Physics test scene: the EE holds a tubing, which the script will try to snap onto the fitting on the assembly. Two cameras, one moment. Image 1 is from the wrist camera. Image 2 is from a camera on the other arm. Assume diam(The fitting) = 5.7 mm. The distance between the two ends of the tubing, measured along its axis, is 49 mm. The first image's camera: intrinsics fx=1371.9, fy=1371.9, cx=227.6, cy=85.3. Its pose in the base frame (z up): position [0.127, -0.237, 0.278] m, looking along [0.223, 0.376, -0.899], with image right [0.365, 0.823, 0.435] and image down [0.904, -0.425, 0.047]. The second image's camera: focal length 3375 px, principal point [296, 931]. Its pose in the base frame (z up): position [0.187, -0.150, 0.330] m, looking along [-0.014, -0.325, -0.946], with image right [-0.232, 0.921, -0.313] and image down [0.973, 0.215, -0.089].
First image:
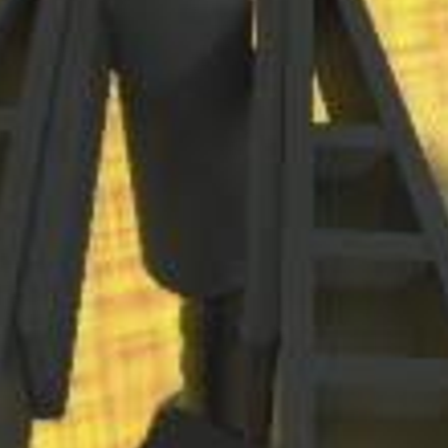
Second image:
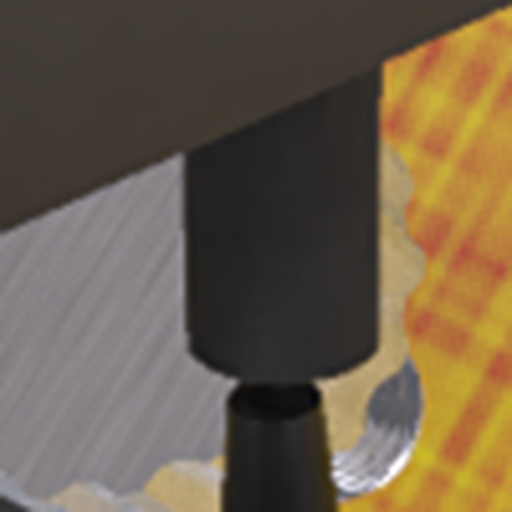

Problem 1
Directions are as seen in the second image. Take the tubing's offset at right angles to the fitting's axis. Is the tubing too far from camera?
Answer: Yes

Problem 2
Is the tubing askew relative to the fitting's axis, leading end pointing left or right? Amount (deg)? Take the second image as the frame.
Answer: 1.7° left

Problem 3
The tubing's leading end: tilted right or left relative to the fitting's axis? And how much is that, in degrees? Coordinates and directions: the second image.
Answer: 1.7° left

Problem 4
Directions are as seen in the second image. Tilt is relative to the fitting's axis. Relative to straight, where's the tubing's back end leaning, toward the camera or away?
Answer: It's leaning away from the camera.
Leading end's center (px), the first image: [201, 251]
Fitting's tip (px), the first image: [214, 277]
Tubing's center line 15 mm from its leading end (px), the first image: [188, 111]
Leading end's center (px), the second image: [283, 348]
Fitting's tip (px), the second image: [274, 397]
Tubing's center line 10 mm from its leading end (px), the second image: [281, 135]
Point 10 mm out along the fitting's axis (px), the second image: [266, 194]
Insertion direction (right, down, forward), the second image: [0.03, 0.79, 0.62]
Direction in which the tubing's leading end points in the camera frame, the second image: [0.00, 0.84, 0.55]
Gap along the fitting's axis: 2 mm
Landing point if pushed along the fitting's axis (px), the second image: [284, 381]
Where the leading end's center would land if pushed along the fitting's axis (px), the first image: [201, 264]
